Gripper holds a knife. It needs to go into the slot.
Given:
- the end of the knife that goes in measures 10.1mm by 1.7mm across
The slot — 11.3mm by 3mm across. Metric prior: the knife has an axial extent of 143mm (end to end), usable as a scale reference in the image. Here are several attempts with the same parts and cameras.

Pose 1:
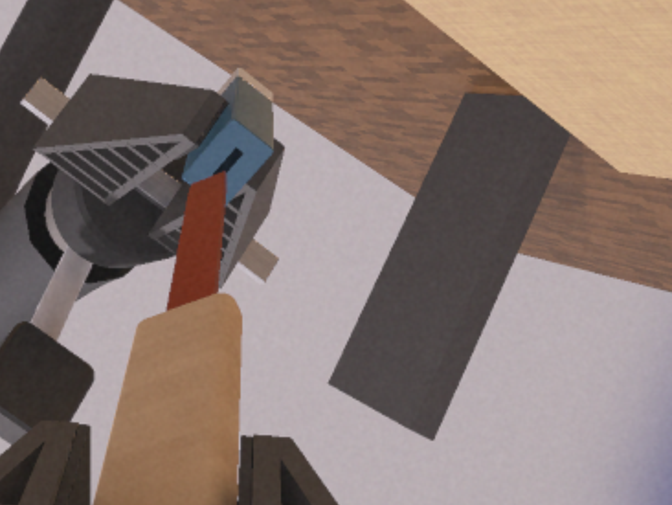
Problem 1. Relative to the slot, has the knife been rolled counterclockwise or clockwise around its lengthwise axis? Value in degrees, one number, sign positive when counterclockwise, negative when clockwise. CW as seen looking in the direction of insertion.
-28

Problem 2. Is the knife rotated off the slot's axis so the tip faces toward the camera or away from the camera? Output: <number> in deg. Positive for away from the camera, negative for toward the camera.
1

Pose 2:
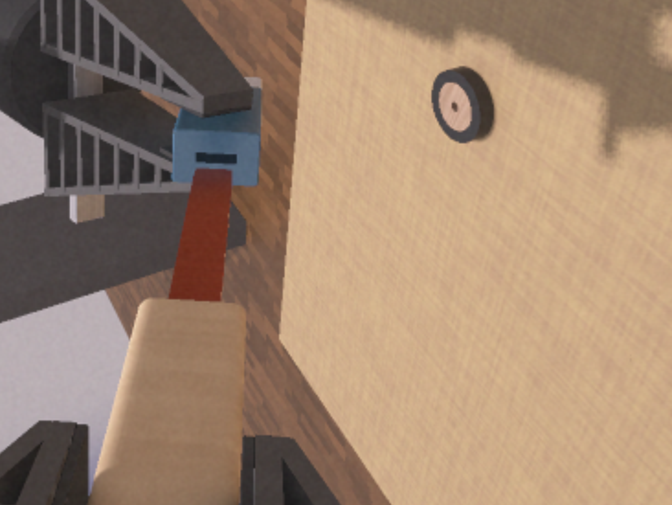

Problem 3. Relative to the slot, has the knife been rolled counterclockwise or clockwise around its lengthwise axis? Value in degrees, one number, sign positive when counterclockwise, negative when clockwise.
0

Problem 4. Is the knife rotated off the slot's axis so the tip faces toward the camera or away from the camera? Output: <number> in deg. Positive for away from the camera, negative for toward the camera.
0

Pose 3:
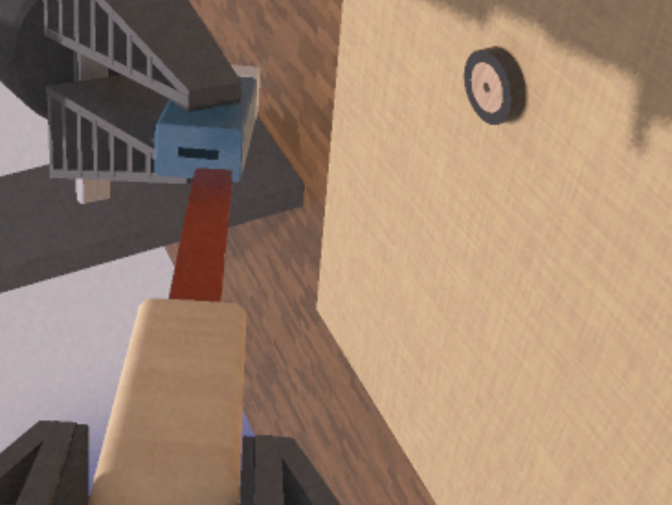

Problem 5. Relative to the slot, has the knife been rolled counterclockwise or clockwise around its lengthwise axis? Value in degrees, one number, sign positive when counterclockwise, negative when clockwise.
0

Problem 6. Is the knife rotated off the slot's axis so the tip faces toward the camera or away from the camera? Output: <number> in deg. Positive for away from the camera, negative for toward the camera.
4

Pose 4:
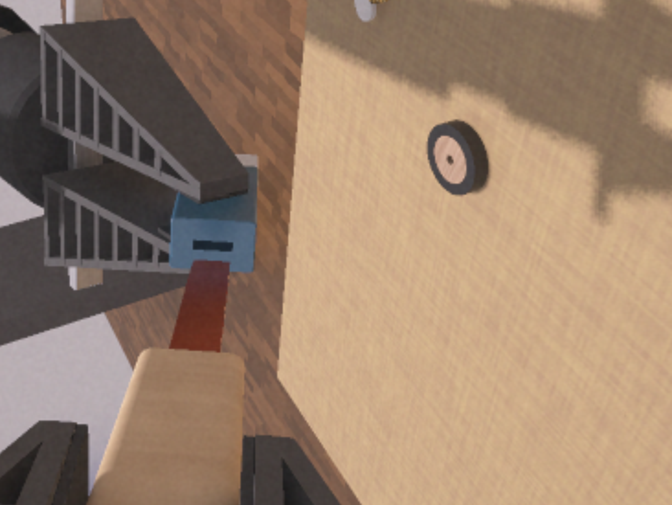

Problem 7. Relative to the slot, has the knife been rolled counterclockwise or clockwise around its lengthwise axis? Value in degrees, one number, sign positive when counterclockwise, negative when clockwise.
0

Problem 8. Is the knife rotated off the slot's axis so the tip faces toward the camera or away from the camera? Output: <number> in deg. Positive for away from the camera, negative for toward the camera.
10

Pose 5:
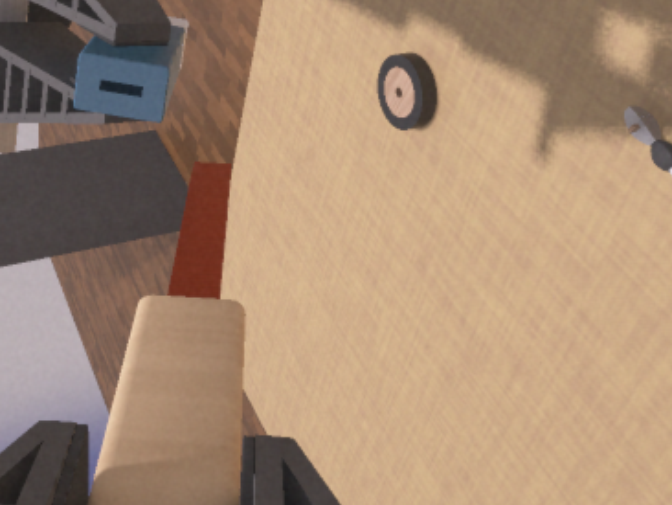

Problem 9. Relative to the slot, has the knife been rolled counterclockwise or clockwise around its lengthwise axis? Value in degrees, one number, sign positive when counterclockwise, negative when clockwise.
7

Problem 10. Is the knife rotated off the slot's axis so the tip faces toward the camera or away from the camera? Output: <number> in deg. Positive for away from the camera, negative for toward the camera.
0

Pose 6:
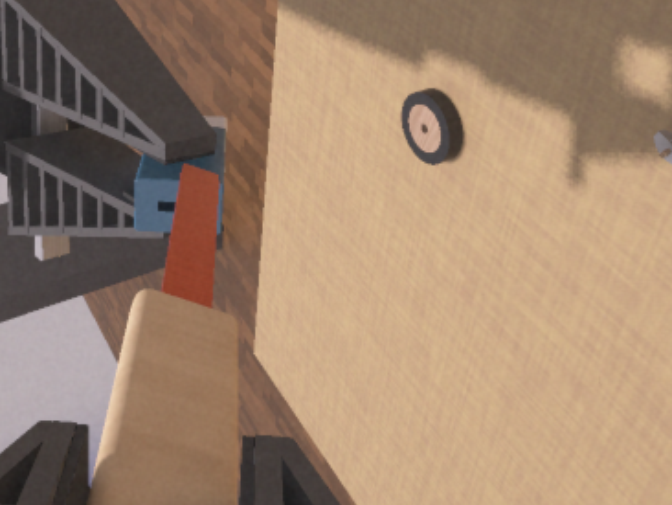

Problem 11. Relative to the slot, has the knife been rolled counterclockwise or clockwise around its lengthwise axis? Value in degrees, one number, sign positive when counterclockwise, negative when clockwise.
-17

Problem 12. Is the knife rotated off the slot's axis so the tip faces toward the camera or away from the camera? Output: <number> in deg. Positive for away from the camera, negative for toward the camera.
0

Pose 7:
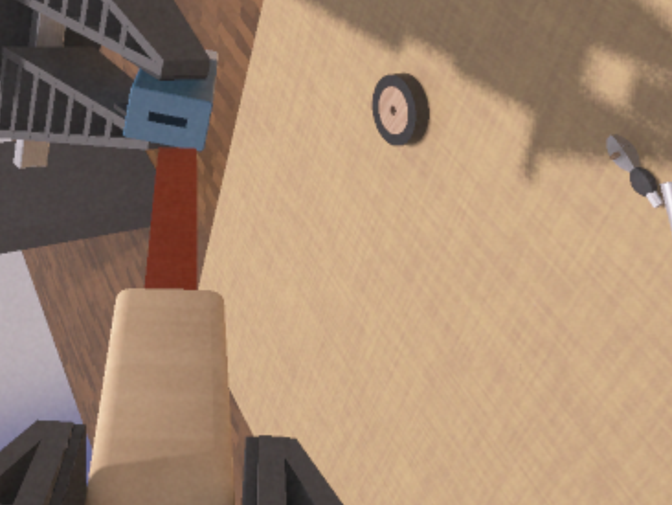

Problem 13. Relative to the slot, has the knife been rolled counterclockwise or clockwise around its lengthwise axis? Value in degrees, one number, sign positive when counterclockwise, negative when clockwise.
9

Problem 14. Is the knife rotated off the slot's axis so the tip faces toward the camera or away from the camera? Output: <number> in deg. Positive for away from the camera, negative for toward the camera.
-1

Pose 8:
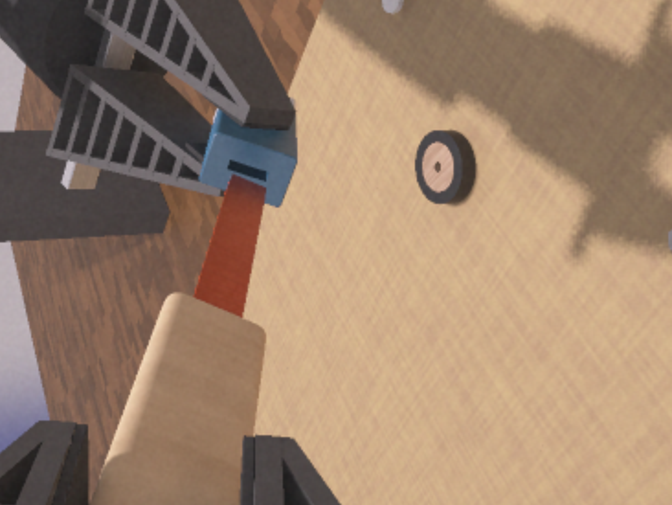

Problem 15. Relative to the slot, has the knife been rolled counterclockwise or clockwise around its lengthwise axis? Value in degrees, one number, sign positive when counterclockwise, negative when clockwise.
-4

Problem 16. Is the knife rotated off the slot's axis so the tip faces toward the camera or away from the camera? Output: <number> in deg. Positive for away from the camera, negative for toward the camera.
1
